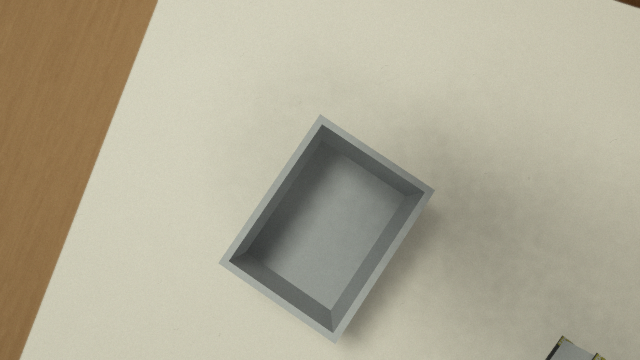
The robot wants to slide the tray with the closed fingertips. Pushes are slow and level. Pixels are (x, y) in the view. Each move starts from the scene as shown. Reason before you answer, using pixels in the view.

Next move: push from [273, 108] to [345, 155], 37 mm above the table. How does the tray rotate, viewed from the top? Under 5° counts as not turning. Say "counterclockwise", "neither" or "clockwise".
Center of mass: [326, 224]
Looking along the push, its line passes 39 mm left of the center of mass.
Pushing on the left turns it clockwise.
Answer: clockwise

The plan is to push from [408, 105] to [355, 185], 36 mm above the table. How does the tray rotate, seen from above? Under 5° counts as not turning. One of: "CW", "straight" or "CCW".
Center of mass: [326, 224]
Looking along the push, its line passes 1 mm left of the center of mass.
That leaves almost no lever to turn it.
Answer: straight

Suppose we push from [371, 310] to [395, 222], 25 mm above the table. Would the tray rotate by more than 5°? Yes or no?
Center of mass: [326, 224]
Looking along the push, its line passes 39 mm right of the center of mass.
Pushing on the right turns it counterclockwise.
Answer: Yes

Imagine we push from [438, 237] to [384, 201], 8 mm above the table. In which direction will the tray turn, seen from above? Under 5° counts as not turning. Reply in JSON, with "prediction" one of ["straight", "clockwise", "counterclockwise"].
Center of mass: [326, 224]
Looking along the push, its line passes 33 mm right of the center of mass.
Pushing on the right turns it counterclockwise.
Answer: {"prediction": "counterclockwise"}

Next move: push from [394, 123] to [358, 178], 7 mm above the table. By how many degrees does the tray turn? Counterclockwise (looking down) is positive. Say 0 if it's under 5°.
Center of mass: [326, 224]
Looking along the push, its line passes 1 mm left of the center of mass.
That leaves almost no lever to turn it.
Answer: 0

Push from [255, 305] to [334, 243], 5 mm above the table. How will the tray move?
Center of mass: [326, 224]
Looking along the push, its line passes 13 mm right of the center of mass.
Pushing on the right turns it counterclockwise.
Answer: It slides, and turns counterclockwise by about 15° (seen from above).

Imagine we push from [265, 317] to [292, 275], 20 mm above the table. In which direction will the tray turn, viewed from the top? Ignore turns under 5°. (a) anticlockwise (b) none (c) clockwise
Center of mass: [326, 224]
The line of the push goes through the center of mass.
That leaves almost no lever to turn it.
Answer: b
